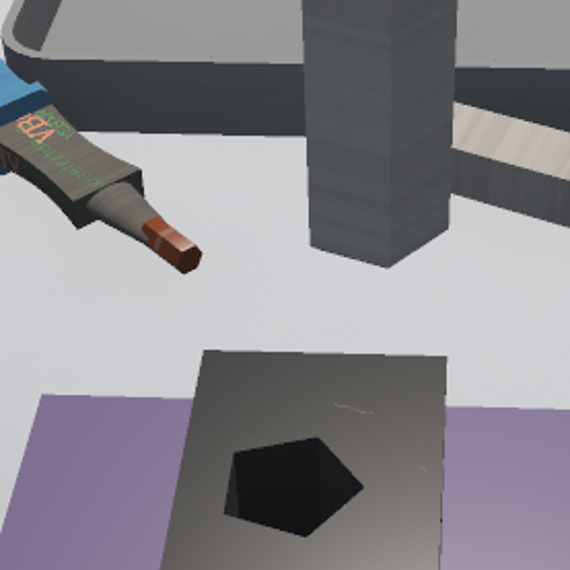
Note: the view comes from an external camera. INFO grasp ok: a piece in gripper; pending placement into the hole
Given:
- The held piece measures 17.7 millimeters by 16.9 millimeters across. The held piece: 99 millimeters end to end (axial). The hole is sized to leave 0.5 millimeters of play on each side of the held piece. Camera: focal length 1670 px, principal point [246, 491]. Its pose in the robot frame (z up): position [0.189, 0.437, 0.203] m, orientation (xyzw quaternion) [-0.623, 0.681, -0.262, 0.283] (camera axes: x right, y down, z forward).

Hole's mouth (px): [289, 484]
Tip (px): [375, 231]
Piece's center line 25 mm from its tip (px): [375, 55]
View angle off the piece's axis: 54 deg
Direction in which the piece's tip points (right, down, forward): [0.05, 0.71, 0.70]
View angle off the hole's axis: 46 deg
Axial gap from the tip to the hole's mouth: 27.9 mm
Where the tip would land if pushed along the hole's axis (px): [376, 395]
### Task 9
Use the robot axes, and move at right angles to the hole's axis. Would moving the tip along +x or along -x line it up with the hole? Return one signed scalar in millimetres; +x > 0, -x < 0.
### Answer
-16.1
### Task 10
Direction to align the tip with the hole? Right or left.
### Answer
Left
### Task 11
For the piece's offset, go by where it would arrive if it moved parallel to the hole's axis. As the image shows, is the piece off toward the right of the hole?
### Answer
Yes
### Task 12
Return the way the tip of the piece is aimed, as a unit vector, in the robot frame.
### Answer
[0.00, 0.01, -1.00]
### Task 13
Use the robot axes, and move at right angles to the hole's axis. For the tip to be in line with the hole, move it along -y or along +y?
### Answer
+y
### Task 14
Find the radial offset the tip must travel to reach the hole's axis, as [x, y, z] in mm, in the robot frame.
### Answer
[-16.1, 13.5, 0.0]
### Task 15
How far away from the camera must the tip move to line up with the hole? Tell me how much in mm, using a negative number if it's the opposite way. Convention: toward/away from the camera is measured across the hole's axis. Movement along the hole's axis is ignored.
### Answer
-17.1
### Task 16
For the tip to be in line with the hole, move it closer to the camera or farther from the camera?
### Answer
Closer
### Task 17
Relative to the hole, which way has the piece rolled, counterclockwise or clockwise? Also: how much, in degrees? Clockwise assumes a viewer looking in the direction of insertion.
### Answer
Clockwise, 4 deg
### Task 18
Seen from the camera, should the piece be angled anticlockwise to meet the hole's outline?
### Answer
Yes
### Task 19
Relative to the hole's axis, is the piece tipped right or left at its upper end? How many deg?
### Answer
0 deg
